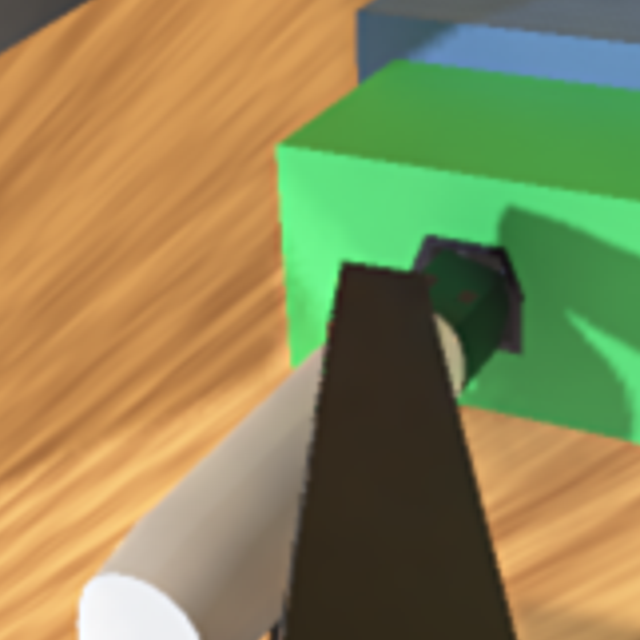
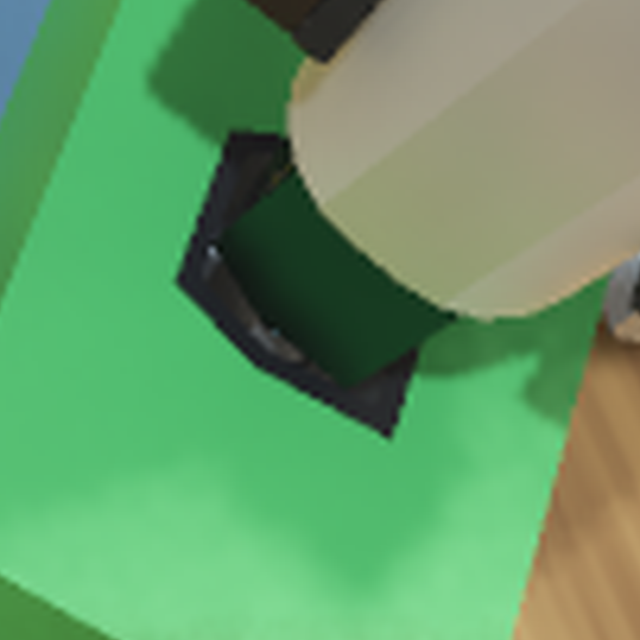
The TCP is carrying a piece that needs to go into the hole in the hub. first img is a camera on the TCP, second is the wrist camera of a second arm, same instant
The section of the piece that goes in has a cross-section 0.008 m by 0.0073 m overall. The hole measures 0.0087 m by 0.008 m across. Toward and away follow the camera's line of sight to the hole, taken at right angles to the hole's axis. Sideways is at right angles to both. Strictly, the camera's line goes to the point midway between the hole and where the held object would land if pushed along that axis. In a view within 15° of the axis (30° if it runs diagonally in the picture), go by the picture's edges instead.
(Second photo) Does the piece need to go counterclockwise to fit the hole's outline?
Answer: Yes
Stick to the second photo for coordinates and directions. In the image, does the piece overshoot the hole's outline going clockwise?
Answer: Yes.
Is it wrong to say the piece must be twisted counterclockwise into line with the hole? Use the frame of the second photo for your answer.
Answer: No
